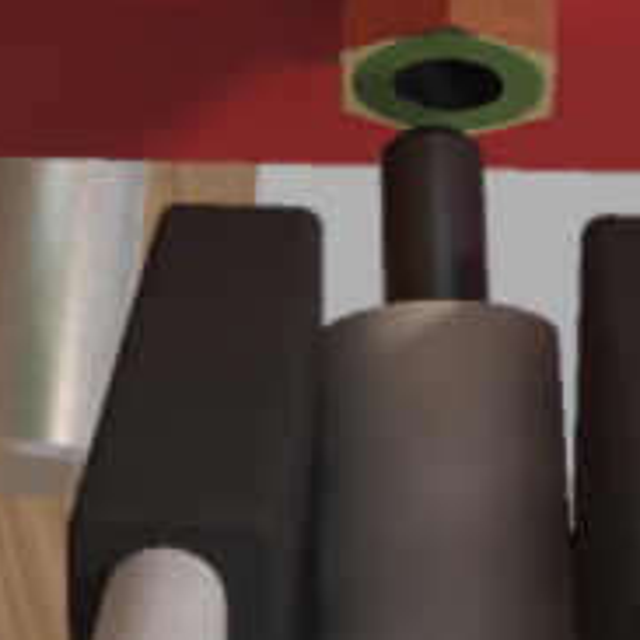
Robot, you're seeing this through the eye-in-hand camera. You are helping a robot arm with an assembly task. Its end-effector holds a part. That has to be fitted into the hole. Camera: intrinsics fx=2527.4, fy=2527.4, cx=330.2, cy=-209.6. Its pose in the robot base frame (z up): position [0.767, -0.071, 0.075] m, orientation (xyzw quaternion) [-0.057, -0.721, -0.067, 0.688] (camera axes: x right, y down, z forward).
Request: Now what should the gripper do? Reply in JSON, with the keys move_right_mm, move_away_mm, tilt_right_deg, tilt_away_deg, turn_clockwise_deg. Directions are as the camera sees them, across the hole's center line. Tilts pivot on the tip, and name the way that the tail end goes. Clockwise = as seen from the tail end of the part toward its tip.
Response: {"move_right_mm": 0.9, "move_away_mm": 0.0, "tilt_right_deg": -3, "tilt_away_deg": -5, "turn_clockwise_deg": 0}
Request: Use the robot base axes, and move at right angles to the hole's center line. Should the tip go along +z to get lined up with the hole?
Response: Yes
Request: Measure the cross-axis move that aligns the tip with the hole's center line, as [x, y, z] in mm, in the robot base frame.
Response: [0.0, 0.0, 0.9]
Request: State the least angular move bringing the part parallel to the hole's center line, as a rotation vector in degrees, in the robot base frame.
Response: [-2, 2, -5]
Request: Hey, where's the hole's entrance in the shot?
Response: (448, 84)
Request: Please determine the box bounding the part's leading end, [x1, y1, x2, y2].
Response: [395, 124, 466, 152]
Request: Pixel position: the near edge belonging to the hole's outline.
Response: (448, 57)
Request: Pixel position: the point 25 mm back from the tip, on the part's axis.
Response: (446, 623)
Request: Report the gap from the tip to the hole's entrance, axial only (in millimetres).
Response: 3.3 mm
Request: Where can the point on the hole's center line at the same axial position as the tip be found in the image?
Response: (447, 139)
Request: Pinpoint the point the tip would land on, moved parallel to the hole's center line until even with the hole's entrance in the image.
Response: (432, 84)
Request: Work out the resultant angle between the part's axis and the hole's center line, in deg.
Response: 6°
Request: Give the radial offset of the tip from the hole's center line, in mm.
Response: 0.9 mm
